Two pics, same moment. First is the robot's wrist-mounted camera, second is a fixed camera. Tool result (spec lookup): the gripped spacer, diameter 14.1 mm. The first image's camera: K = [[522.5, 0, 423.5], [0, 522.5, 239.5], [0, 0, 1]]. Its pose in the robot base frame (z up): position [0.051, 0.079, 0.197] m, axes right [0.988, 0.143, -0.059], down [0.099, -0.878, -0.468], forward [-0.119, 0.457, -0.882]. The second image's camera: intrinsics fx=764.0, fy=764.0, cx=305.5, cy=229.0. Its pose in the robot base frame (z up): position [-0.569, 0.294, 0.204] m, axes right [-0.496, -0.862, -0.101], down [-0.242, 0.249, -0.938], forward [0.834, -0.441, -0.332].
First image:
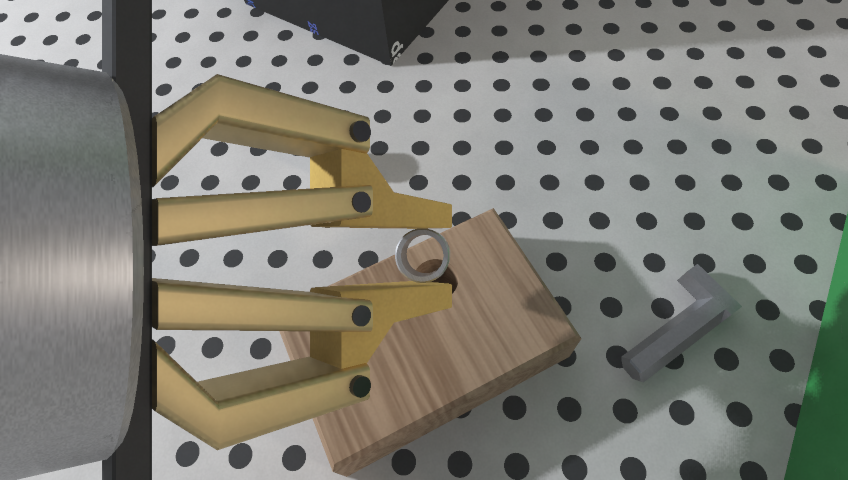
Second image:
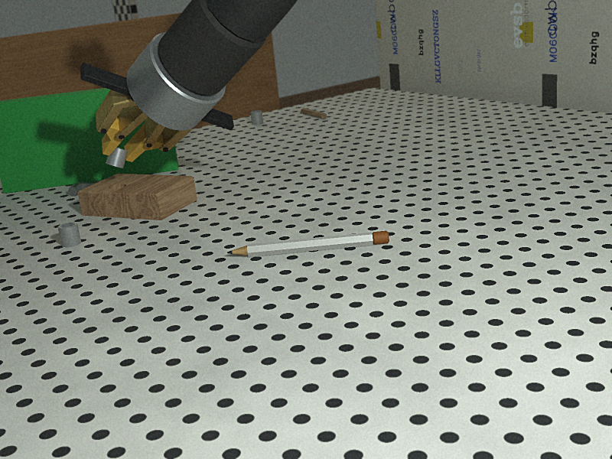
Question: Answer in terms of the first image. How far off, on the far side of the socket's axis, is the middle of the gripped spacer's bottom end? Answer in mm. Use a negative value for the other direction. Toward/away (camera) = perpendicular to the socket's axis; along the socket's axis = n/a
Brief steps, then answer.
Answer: The first image: bottom at x=425, y=254, socket at x=435, y=279
The second image: bottom at x=114, y=165, socket at x=117, y=186
Let g be the gap along the axis, d the offset away from the first image's camera, and s the offset to the right in the first image
s ≈ -2.1 mm
In the first image it looks 7.5 mm out along the axis: 0.4 g + 0.92 d + 0.01 s = 7.5
In the second image it looks 16.9 mm out along the axis: 0.97 g - 0.11 d + 0.22 s = 16.9
Solving: g = 17.9 mm, d = 0.4 mm
So: 0.4
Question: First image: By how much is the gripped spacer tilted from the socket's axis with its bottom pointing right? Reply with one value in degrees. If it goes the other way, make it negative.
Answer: 3
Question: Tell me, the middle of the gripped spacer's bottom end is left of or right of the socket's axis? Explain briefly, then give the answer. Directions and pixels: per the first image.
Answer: Bottom at x=425, y=254, socket at x=435, y=279
Gap along the axis ≈ 18.0 mm
Pushed straight in, it lands at x=428, y=279
Its miss has a component of 6.6 px left
Scale that way ≈ 3.17 px/mm
Offset = 6.6 / 3.17 = 2.1 mm
So: Left
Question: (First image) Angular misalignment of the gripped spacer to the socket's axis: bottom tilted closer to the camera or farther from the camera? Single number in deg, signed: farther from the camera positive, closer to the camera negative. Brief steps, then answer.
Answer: Bottom at x=425, y=254
10 mm back along its center line: x=423, y=255
If it were straight, that would be at x=423, y=237
The difference has a component of 15.4 px closer to the camera
At about 3.32 px/mm, that's 15.4 / 3.32 = 4.6 mm
Its rear end leans asin(4.6 / 10) = 27° that way, so its bottom points farther from the camera
So: 27
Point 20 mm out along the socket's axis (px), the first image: x=432, y=251
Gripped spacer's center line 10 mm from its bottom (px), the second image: x=117, y=153
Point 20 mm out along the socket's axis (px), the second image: x=112, y=162
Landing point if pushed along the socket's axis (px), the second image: x=118, y=187
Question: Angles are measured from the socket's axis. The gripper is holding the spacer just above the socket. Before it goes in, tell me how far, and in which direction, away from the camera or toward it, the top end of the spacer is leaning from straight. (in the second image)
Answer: 11 degrees, away from the camera
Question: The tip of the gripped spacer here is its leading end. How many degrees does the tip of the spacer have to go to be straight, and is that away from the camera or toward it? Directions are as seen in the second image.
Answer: 11°, away from the camera
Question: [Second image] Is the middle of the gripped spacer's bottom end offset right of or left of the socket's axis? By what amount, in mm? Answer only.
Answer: Right, 0.7 mm
